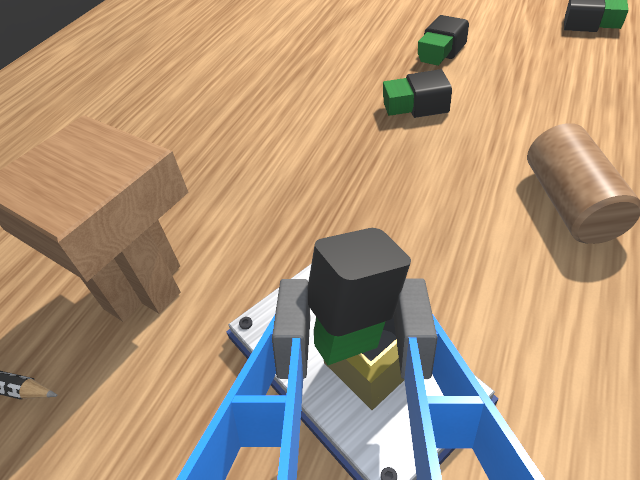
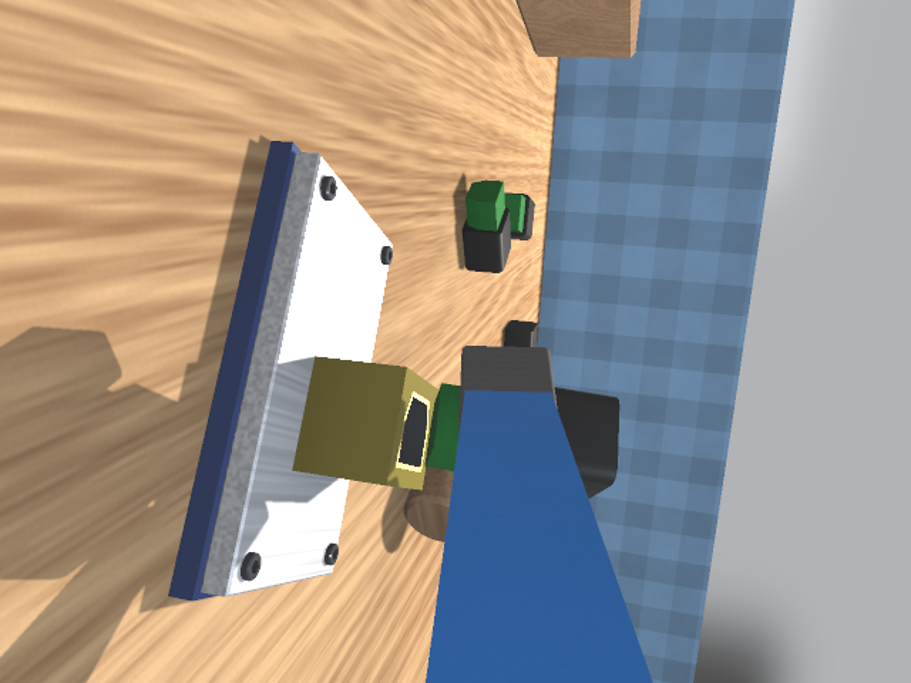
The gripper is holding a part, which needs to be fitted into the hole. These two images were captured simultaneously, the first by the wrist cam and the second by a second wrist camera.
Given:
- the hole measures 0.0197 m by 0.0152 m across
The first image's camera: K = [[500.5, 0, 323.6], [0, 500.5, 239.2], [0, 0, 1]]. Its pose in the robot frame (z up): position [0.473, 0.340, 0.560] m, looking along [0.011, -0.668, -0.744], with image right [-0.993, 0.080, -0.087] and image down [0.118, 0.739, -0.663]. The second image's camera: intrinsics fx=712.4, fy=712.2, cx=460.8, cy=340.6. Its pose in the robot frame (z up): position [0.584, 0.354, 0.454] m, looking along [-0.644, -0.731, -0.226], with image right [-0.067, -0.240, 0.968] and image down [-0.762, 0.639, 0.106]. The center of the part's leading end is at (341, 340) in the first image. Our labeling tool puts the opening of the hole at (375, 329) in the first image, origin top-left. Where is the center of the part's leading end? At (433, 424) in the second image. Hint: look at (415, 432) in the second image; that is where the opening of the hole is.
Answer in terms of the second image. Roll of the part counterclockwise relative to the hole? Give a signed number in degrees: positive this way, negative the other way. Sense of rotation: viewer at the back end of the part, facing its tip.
-12
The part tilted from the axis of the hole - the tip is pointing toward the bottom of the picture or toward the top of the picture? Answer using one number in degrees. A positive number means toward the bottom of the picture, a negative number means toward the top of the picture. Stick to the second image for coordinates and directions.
-1
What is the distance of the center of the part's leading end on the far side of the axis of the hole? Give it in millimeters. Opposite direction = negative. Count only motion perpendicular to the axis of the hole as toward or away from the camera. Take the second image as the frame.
-14.1
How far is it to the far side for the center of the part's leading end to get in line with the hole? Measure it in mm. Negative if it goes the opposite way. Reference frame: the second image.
14.1
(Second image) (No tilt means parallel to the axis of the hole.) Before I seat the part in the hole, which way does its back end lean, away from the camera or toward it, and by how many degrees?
Away from the camera, by 18 degrees.
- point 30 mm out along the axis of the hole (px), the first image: (374, 277)
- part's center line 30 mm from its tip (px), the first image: (358, 270)
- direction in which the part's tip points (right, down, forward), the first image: [-0.15, 0.80, 0.58]
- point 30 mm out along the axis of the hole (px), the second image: (541, 450)
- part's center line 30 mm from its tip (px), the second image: (568, 445)
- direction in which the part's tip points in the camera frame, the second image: [-0.98, -0.17, -0.08]
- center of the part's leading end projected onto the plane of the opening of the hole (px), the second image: (399, 419)
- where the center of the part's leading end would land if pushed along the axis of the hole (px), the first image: (342, 352)
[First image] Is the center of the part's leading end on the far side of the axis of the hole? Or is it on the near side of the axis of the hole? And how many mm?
near side, 8.2 mm
